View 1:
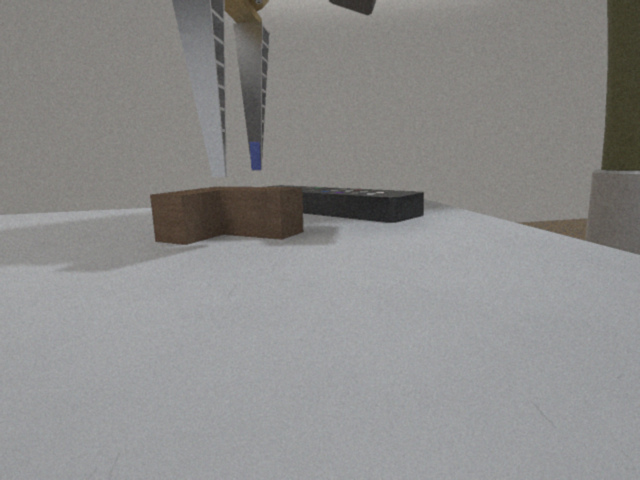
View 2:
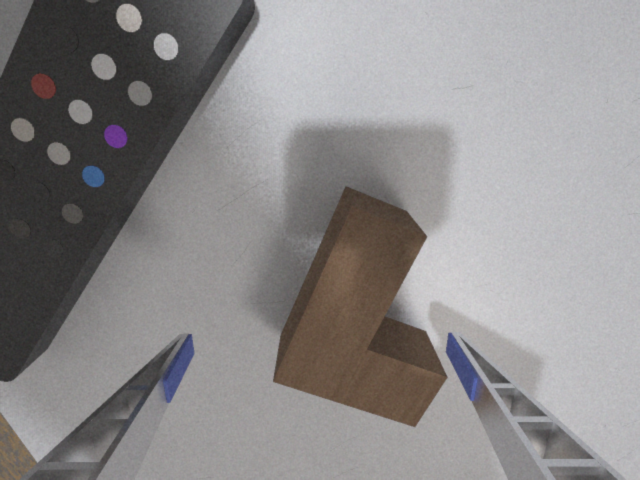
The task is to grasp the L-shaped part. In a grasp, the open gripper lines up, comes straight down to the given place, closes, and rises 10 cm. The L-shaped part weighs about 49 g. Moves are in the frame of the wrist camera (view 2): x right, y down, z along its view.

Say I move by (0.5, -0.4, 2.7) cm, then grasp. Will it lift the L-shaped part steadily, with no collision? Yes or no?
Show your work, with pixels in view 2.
Open fingertips: (229, 315) and (436, 314)
Their height above the table: 1.3 cm
Way in: clear.
The fingers overlap it by 1.6 cm from their tips.
Width at the pads: 3.0 cm
Once gripped, the pads press on it about 20° from head-on.
Weight: about 49 g
Center of mass: (356, 317), 0.9 cm horizontally from the middle of where it's gripped
The pads can hold that.
Answer: Yes
